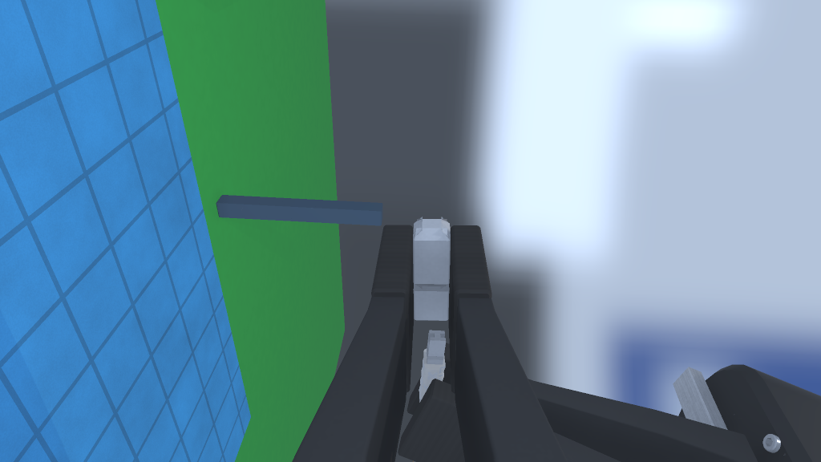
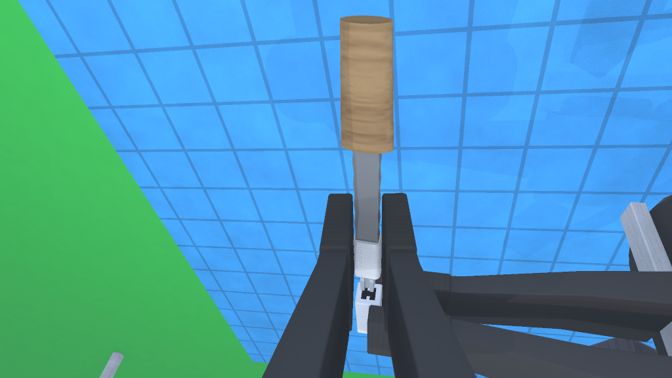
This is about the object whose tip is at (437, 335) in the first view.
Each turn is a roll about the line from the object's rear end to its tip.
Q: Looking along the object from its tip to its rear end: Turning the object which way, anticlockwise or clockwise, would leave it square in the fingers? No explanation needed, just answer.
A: clockwise

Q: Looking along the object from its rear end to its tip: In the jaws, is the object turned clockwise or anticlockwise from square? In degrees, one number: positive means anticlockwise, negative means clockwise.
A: -11

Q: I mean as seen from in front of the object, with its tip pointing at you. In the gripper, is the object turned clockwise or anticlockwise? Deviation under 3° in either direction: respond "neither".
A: anticlockwise

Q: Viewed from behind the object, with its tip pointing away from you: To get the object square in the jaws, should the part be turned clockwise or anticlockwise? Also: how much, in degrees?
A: anticlockwise, 11°
